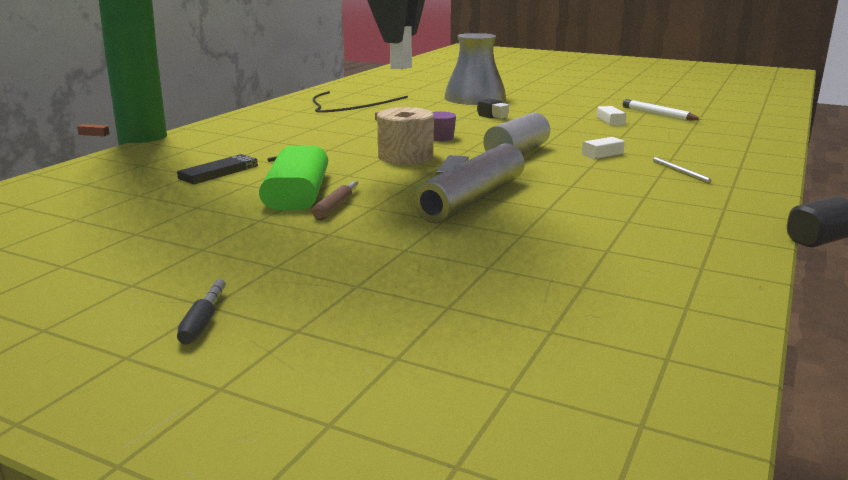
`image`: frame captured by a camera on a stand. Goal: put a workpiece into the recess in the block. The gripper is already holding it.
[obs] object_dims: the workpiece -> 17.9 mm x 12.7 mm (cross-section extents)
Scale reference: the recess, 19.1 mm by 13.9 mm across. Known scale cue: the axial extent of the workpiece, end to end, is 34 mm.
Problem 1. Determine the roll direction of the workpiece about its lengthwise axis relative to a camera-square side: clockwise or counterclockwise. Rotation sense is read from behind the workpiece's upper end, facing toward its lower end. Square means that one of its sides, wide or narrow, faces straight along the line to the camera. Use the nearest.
Clockwise
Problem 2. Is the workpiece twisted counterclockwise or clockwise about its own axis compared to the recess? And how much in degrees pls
Clockwise, 3°
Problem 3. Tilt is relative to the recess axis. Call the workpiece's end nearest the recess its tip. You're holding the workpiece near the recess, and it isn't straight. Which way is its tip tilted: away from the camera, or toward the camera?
toward
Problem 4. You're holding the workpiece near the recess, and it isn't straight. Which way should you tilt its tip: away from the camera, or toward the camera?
away
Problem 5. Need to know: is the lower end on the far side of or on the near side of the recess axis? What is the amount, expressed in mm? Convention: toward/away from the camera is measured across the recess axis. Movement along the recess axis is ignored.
Can't tell exactly from this view: somewhere between 14.0 mm to the near side and 2.0 mm to the far side. I'd look again from closer, or from another side.
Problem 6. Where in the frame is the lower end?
(401, 68)
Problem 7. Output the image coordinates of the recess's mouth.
(405, 114)
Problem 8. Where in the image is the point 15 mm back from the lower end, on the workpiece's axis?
(400, 49)
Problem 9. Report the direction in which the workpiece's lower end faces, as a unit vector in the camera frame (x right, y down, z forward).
[0.00, 0.95, 0.30]
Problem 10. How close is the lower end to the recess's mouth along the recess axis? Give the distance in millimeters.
40.7 mm
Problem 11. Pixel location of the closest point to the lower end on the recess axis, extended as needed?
(404, 67)
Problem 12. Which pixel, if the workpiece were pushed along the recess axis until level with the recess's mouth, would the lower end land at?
(401, 115)
